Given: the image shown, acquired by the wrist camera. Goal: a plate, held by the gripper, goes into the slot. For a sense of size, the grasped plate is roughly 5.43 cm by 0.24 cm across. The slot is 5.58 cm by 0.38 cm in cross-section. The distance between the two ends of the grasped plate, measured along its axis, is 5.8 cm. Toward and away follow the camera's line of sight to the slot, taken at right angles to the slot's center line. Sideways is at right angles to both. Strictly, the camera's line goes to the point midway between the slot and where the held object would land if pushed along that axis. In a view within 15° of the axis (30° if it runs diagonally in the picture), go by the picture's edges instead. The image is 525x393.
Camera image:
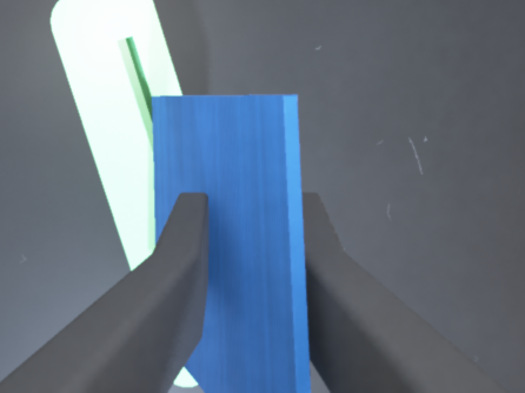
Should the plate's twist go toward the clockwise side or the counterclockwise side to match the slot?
counterclockwise
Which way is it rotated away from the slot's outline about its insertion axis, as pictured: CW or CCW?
CW
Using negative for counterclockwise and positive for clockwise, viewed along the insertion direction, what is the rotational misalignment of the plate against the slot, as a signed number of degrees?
+17°
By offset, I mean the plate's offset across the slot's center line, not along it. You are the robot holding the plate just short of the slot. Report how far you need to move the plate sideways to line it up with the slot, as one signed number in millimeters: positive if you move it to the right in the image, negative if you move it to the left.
+7.9 mm
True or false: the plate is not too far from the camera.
False
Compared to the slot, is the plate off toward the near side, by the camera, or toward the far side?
Toward the far side, 12.0 mm.
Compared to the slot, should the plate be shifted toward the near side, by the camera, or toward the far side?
Toward the near side, 12.0 mm.
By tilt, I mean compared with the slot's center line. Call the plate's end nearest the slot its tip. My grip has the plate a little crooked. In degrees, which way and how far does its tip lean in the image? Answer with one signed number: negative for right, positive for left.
12°
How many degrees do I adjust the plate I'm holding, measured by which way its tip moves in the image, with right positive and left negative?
12°
